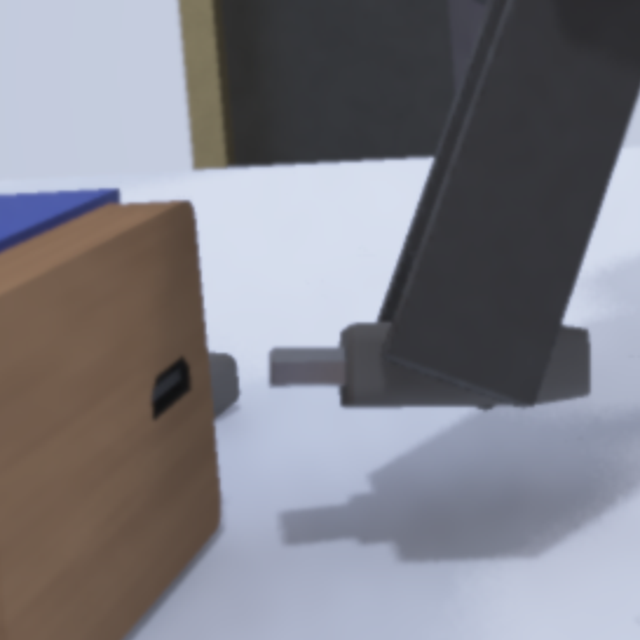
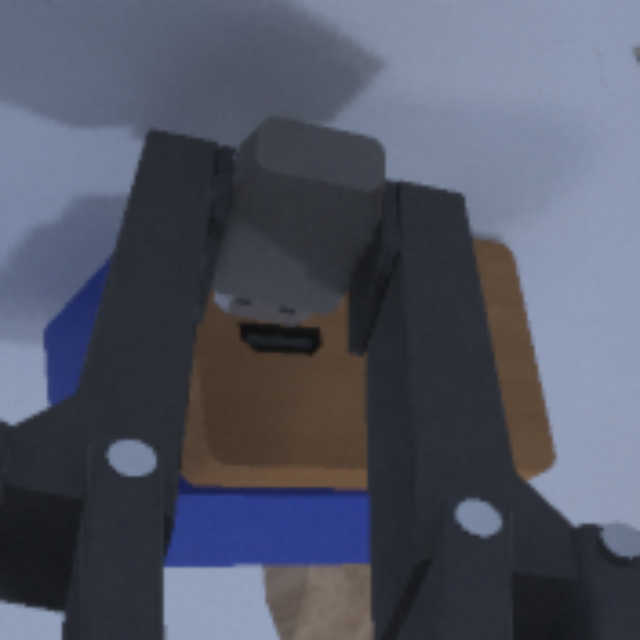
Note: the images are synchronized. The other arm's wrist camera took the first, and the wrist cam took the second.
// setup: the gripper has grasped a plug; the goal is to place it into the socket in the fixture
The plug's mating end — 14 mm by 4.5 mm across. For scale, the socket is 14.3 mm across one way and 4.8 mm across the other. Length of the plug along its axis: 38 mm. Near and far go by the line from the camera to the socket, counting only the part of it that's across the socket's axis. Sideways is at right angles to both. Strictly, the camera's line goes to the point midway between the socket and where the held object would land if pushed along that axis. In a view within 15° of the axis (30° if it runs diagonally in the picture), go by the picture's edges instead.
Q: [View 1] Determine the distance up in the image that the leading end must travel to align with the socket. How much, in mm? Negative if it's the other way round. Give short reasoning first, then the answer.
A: Leading end at (269,367), socket at (171,385)
Gap along the axis ≈ 9.6 mm
Pushed straight in, it lands at (193,371)
Its miss has a component of 13.6 px up in the image
Scale that way ≈ 8.47 px/mm
Offset = 13.6 / 8.47 = 1.6 mm
=> -1.6
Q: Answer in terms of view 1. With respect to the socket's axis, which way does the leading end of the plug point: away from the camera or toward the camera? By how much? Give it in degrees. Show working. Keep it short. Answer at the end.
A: If it were straight, the plug would be seen about 74° from end-on
It's seen about 91° from end-on
Its back end leans 91 - 74 = 17° away from the camera, so its leading end points toward the camera
=> 17° toward
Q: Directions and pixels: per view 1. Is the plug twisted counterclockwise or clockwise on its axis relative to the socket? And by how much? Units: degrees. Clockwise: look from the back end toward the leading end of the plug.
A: 16° clockwise
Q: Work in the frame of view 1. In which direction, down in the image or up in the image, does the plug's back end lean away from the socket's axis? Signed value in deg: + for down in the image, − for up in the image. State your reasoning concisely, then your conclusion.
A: Leading end at (269,367)
30 mm back along its center line: (513,364)
If it were straight, that would be at (513,357)
The difference has a component of 6.7 px down in the image
At about 8.35 px/mm, that's 6.7 / 8.35 = 0.8 mm
Its back end leans asin(0.8 / 30) = 2° that way, so its leading end points up in the image
=> 2
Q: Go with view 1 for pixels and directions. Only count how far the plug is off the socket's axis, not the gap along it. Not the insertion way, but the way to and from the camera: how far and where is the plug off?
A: 8.4 mm too far from the camera
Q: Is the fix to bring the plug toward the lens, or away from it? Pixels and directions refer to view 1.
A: Toward the lens, 8.4 mm.
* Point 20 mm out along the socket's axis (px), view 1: (336,378)
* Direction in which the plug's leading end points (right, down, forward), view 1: [-0.99, -0.01, -0.15]
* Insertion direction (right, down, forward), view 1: [-0.99, 0.06, 0.15]
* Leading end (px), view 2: (261,307)
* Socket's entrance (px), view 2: (281,339)
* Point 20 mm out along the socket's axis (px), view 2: (350,286)
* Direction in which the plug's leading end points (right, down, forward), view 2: [-0.23, 0.51, 0.83]
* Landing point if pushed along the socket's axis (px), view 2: (231,332)
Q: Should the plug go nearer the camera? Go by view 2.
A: No
